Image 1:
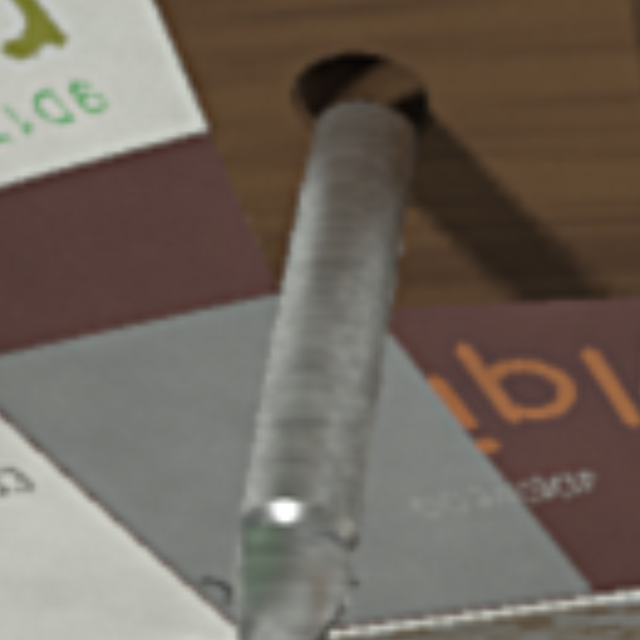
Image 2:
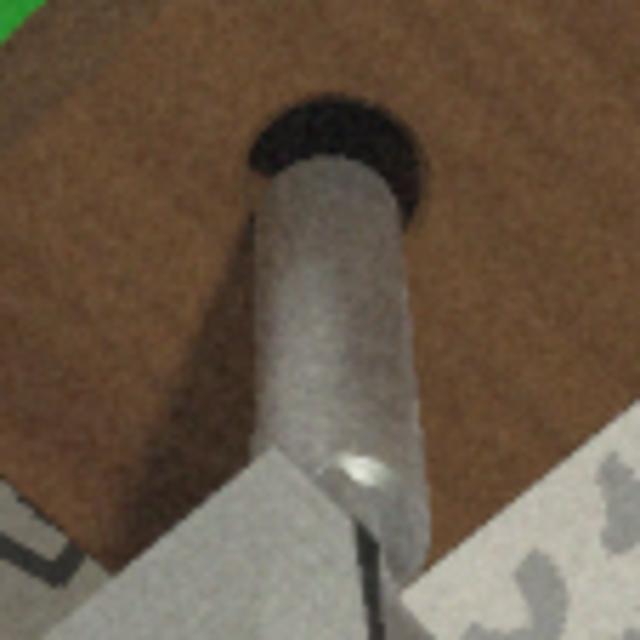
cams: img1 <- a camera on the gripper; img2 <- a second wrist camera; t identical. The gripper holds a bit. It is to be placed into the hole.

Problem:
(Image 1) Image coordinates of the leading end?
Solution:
(367, 129)
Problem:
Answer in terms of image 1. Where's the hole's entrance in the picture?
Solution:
(362, 103)
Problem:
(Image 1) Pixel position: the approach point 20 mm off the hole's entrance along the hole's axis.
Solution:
(316, 358)
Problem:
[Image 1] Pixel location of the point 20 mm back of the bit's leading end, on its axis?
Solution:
(322, 389)
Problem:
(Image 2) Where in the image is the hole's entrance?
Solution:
(332, 189)
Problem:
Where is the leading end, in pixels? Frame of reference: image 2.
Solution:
(327, 219)
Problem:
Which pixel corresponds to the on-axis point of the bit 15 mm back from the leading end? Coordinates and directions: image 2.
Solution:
(333, 362)
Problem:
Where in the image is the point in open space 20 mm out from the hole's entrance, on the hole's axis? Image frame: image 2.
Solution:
(342, 381)
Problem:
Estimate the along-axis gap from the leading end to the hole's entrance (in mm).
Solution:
1.7 mm
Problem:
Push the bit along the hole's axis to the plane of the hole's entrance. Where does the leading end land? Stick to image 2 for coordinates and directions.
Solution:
(327, 205)
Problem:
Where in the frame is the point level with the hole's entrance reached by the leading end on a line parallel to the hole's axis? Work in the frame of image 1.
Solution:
(371, 110)
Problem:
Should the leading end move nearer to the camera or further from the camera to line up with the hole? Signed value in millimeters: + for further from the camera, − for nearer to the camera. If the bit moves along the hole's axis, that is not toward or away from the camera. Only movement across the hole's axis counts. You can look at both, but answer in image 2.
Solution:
-0.8
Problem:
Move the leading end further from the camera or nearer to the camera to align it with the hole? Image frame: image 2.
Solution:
nearer
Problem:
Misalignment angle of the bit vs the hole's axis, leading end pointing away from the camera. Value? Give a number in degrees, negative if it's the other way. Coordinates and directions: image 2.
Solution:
0
